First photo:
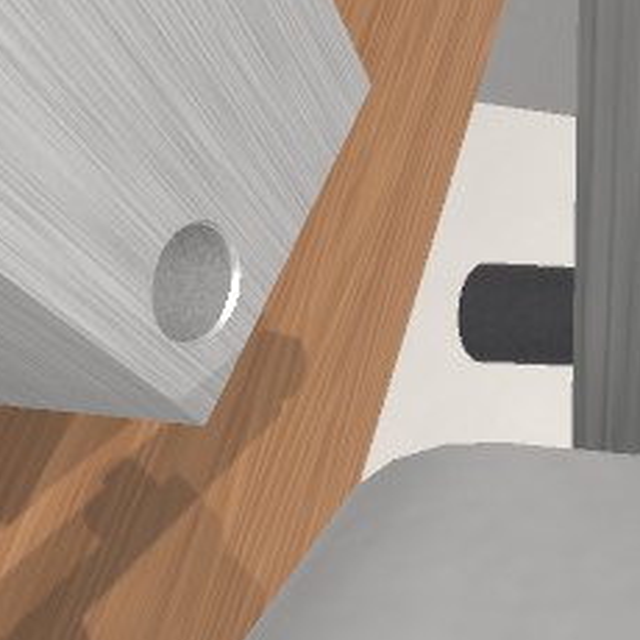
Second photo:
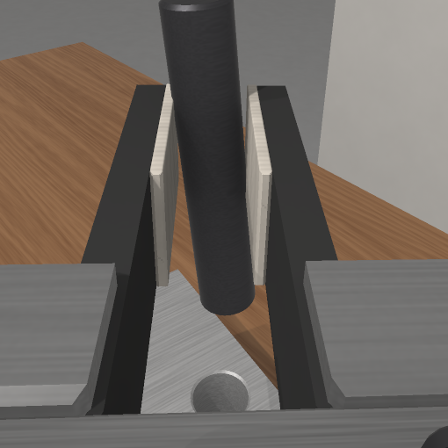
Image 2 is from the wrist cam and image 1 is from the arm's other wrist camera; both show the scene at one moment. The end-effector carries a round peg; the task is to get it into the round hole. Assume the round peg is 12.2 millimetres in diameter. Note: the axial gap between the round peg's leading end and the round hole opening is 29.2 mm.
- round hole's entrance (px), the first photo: (199, 283)
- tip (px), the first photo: (476, 312)
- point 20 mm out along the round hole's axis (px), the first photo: (383, 306)
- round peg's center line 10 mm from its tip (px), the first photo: (559, 315)
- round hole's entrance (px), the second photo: (220, 395)
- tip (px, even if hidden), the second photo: (227, 296)
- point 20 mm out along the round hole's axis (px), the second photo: (221, 338)
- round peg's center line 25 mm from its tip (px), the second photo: (218, 205)
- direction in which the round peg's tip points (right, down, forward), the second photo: [0.06, 0.87, 0.49]
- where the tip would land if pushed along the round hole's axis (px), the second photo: (225, 383)
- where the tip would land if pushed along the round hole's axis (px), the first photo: (220, 281)
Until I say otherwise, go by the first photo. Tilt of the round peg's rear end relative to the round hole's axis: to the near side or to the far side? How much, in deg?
3° to the near side
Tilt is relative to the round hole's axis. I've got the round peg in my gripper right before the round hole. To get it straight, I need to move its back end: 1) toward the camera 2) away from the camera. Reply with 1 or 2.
2
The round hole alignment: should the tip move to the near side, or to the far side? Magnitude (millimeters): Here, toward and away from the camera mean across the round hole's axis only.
3.6 mm to the near side
